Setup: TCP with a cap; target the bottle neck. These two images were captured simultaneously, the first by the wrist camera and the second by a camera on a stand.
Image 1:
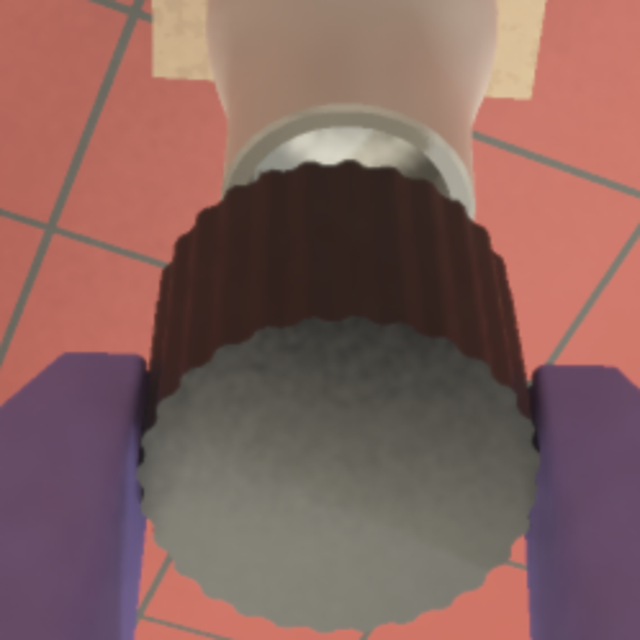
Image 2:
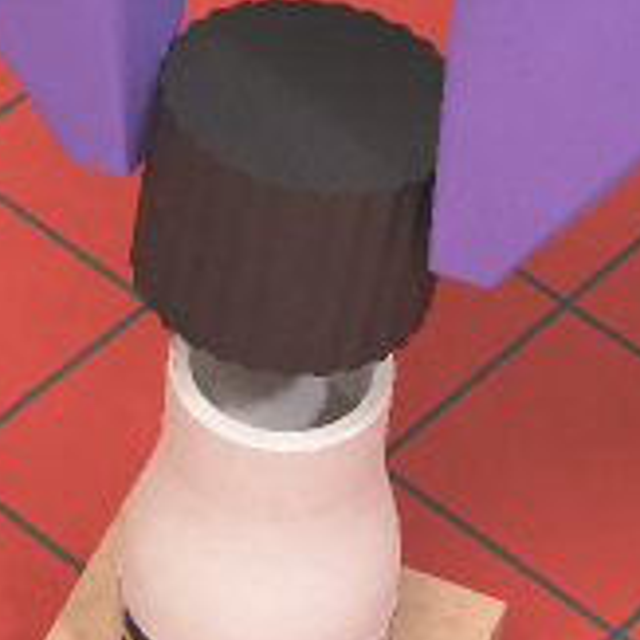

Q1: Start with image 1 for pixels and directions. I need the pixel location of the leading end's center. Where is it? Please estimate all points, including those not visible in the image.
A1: (334, 316)

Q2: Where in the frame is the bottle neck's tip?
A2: (347, 213)

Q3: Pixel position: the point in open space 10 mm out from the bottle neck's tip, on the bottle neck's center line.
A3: (345, 295)

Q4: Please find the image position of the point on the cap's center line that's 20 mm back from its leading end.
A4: (339, 484)

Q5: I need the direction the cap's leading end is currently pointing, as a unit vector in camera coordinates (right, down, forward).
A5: [-0.03, -0.58, 0.81]

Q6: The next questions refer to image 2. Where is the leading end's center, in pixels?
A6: (280, 273)

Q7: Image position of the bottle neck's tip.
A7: (281, 361)

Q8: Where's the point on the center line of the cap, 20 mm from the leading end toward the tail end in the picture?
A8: (316, 93)

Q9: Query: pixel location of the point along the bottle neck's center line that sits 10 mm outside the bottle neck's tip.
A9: (289, 286)

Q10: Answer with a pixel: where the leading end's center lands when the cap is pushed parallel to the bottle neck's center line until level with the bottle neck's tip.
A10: (271, 363)

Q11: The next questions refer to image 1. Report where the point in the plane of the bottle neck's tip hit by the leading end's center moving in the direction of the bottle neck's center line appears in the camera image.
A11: (337, 218)

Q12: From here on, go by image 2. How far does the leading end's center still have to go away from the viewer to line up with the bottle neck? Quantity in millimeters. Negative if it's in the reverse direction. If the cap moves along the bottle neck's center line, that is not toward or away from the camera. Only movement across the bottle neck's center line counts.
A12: 0

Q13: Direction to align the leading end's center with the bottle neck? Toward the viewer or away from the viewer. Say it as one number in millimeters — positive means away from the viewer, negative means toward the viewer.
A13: 0

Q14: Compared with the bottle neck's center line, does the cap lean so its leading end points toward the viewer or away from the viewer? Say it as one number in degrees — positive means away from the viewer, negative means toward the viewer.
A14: -7

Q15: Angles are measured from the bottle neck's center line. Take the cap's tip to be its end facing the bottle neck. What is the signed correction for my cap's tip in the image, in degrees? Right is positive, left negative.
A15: 4°

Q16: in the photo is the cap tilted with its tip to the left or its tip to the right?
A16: left

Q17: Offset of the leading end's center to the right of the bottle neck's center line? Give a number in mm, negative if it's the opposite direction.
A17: -1

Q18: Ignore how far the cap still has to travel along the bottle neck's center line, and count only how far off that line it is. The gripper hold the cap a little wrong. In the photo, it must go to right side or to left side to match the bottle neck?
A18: Right side
